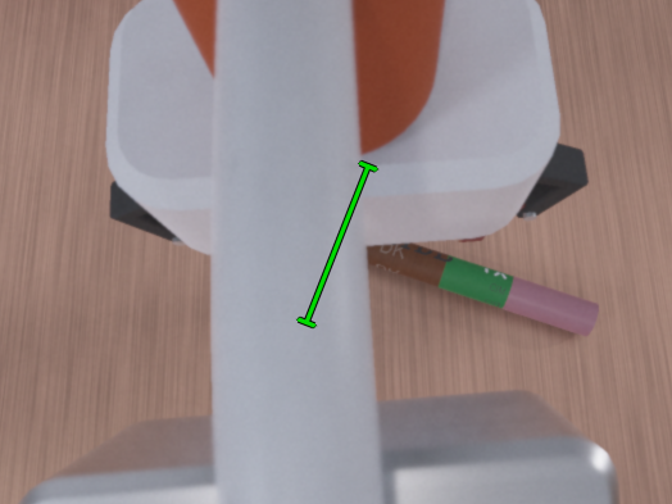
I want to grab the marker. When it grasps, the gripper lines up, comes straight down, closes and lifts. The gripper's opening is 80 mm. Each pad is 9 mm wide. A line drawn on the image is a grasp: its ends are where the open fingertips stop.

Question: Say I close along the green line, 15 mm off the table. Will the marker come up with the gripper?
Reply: No
